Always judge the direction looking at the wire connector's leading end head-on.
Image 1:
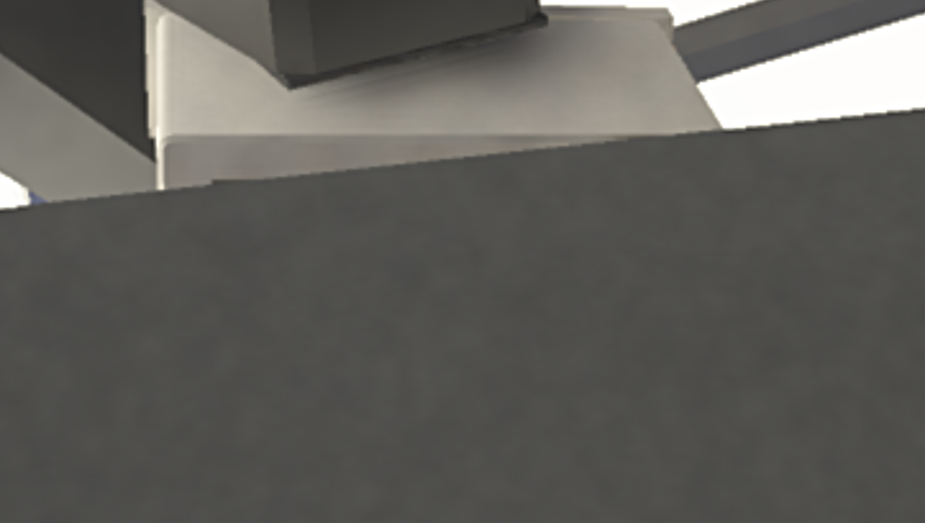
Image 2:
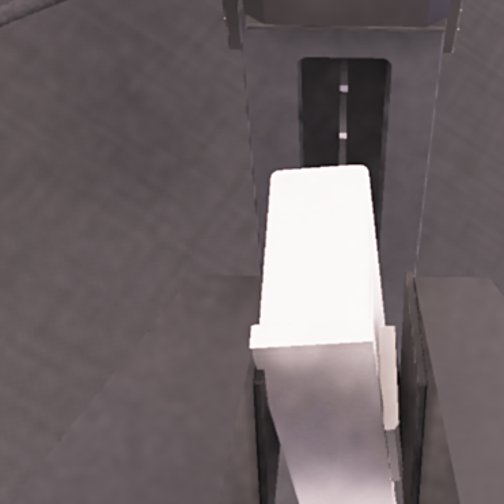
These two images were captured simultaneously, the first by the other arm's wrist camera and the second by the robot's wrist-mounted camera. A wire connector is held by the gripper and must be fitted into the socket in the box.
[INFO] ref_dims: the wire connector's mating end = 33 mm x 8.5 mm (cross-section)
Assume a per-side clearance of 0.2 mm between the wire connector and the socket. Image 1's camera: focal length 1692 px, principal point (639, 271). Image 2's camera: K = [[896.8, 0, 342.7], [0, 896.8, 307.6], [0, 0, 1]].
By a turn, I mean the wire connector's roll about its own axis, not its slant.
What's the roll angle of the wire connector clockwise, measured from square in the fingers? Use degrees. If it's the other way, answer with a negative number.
+6
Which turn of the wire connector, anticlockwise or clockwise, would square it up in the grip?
anticlockwise
